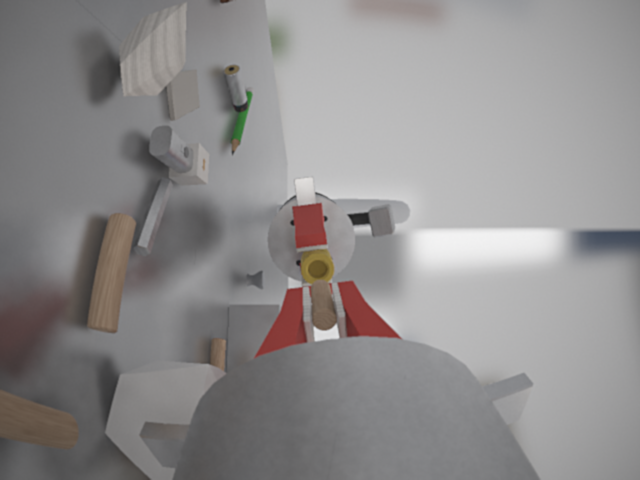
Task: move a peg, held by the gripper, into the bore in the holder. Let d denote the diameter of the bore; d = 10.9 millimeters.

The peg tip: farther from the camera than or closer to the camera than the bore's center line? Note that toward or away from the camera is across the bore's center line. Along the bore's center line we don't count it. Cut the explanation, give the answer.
farther

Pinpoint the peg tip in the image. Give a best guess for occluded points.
[320, 288]

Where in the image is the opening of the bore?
[317, 269]

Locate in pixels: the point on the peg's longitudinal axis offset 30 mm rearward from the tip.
[323, 312]

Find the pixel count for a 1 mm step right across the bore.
1.8

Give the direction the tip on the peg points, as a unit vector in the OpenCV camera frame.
[-0.04, -0.19, 0.98]

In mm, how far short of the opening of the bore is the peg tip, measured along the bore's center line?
15.5 mm

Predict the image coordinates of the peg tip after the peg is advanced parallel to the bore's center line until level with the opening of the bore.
[319, 279]
